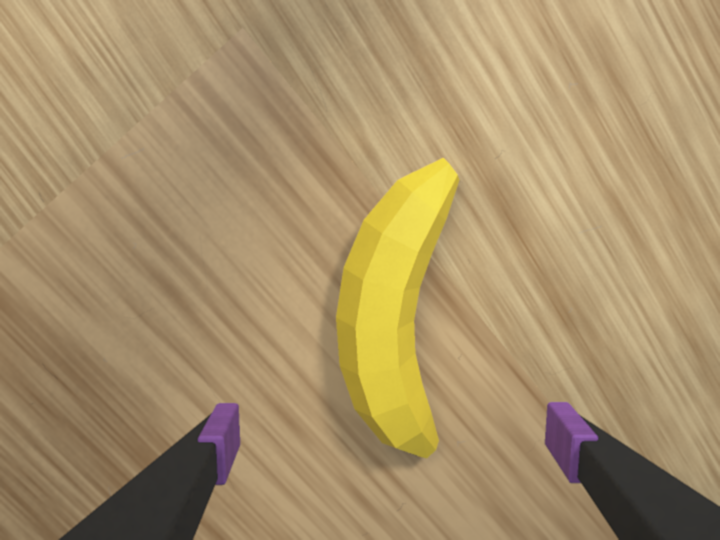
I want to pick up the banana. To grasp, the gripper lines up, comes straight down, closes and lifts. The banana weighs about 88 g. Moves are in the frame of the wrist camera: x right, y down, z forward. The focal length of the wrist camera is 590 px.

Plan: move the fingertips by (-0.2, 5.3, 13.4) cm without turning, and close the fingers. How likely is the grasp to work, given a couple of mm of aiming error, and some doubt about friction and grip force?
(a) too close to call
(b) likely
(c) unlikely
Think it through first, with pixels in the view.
Open fingertips: (291, 462) and (452, 461)
Their height above the table: 1.3 cm
Way in: clear.
The fingers overlap it by 0.2 cm from their tips.
They meet a corner or a slope.
That's too steep for friction to hold.
Answer: c

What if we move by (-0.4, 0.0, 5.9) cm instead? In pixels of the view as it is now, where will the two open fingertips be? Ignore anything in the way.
(262, 381) and (481, 380)

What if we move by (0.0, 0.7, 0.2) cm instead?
(241, 449) and (543, 448)
